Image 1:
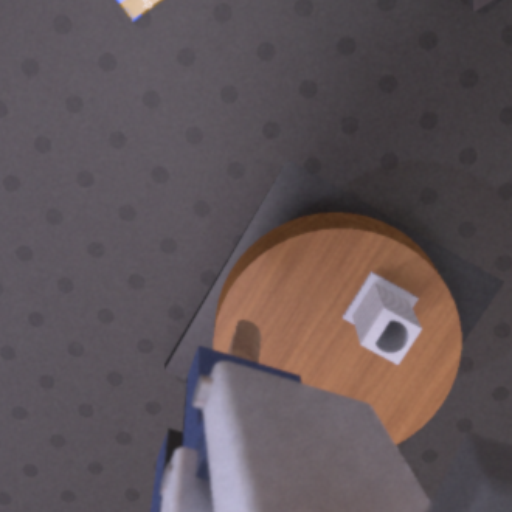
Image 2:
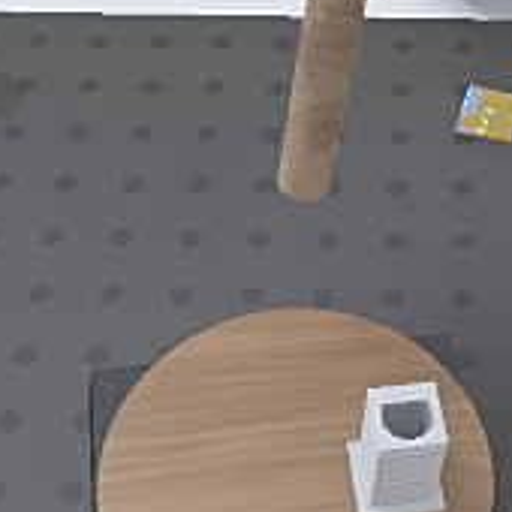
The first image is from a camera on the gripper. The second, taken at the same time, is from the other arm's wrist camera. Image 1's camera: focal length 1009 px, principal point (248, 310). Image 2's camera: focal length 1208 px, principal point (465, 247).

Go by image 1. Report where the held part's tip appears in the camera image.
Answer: (243, 337)
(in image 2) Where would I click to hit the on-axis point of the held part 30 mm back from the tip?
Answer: (327, 53)
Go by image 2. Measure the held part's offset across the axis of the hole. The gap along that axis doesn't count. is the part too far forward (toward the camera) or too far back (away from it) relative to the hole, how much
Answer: too far back, 34.8 mm
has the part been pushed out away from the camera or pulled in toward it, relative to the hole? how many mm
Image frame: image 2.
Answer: pushed out away from the camera, 34.8 mm
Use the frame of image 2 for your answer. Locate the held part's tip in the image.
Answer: (303, 183)
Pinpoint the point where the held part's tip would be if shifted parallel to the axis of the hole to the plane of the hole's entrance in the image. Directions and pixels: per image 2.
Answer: (301, 246)
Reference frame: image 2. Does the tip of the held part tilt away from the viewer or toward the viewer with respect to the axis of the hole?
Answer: Toward
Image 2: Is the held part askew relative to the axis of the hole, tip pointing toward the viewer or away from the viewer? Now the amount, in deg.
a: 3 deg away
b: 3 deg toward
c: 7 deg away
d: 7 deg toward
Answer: d
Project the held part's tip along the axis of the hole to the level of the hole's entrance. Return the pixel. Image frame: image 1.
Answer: (243, 312)
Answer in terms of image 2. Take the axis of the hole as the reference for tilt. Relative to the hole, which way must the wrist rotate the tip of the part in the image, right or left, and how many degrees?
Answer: Right, 5 degrees
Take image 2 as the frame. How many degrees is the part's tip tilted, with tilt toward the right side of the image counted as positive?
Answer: -5°
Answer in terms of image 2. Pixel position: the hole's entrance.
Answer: (407, 415)
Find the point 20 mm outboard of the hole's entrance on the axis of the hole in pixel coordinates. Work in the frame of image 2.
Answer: (418, 357)
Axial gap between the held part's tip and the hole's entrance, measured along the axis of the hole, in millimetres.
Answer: 19.4 mm
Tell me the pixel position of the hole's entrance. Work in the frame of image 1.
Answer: (391, 336)
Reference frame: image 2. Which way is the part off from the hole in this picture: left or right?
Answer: left
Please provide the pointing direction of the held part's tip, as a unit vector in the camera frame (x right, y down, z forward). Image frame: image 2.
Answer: [-0.22, 0.68, 0.70]
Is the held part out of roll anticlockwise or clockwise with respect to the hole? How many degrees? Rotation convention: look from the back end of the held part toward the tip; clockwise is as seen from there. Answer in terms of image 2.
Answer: Anticlockwise, 10 deg
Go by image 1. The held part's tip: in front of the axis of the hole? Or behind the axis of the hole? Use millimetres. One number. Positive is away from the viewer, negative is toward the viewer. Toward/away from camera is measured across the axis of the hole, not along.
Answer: -14.9
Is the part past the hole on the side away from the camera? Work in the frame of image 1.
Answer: No
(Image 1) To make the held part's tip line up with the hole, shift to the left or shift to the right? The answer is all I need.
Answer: Right
